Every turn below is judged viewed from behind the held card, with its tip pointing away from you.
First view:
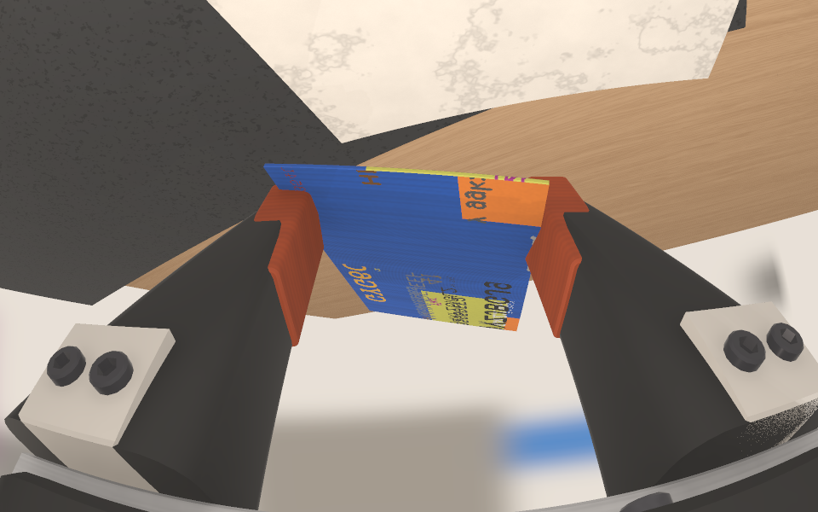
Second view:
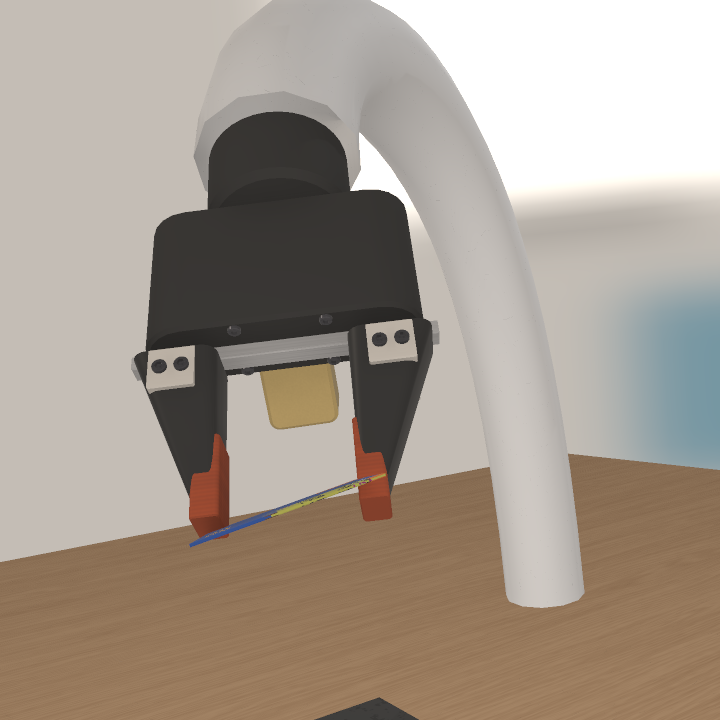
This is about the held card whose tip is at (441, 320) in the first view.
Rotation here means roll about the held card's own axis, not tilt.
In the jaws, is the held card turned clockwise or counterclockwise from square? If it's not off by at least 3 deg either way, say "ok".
Clockwise
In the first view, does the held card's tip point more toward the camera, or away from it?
Away
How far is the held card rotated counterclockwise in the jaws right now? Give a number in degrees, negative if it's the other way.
-13
